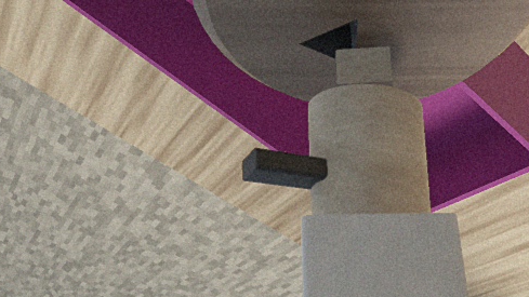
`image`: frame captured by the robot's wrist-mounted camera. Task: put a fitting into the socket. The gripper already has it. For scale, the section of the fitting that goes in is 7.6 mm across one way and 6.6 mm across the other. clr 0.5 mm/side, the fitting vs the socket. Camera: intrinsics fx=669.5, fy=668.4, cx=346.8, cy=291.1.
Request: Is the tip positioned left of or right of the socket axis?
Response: Right
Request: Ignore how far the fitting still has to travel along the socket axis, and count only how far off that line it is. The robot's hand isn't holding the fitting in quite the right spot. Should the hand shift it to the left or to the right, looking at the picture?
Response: It should shift it to the left.
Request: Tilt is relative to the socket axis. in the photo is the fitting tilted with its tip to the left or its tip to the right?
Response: right
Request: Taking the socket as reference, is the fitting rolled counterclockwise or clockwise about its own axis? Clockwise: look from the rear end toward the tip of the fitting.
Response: Clockwise
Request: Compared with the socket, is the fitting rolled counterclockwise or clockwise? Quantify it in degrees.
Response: Clockwise, 24°
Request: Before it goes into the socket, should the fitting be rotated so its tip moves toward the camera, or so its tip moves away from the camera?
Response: It should be rotated so its tip moves away from the camera.
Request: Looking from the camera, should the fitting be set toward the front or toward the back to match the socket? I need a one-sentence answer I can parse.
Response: It should be set toward the front.
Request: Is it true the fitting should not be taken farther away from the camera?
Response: Yes
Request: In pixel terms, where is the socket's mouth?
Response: (336,43)
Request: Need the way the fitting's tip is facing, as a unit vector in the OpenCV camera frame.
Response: [-0.05, -0.98, 0.18]
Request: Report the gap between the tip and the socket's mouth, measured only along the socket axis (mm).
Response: 1.0 mm
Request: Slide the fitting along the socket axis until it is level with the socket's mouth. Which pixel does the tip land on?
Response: (362,50)
